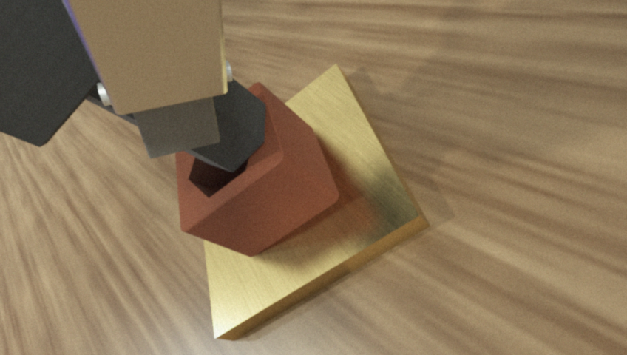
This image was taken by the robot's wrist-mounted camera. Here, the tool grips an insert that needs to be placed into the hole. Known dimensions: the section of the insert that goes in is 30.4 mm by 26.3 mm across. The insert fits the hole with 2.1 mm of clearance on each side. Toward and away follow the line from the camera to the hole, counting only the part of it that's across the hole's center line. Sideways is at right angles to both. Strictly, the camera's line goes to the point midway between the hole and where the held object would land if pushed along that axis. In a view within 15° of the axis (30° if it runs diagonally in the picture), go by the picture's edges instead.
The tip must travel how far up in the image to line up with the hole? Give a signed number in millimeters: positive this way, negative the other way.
-8.5
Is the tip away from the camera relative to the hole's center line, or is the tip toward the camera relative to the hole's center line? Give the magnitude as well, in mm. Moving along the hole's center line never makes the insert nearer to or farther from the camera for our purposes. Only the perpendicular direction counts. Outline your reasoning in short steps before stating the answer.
Tip at (236, 134), hole at (221, 153)
Gap along the axis ≈ 2.4 mm
Pushed straight in, it lands at (240, 137)
Its miss has a component of 7.3 px toward the camera
Scale that way ≈ 1.59 px/mm
Offset = 7.3 / 1.59 = 4.6 mm
Final answer: toward, 4.6 mm
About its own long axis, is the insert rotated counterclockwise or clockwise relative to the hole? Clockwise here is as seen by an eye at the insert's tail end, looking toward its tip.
counterclockwise
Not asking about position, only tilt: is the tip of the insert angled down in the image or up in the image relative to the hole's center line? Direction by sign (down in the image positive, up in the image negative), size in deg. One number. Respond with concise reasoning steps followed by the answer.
Tip at (236, 134)
50 mm back along its center line: (103, 48)
If it were straight, that would be at (103, 43)
The difference has a component of 4.5 px down in the image
At about 3.81 px/mm, that's 4.5 / 3.81 = 1.2 mm
Its tail end leans asin(1.2 / 50) = 1° that way, so its tip points up in the image
Final answer: -1
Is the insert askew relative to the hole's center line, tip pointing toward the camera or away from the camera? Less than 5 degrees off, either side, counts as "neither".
neither
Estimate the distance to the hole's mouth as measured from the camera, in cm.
15.0 cm
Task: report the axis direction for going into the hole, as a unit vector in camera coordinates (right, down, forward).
[0.56, 0.41, 0.72]
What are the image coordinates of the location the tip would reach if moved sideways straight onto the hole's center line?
(216, 150)
